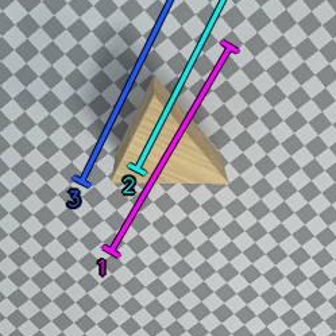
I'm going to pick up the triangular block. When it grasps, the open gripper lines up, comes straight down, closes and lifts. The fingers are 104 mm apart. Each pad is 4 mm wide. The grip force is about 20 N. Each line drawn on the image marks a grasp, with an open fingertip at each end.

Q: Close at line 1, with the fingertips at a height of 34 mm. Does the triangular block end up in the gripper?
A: Yes
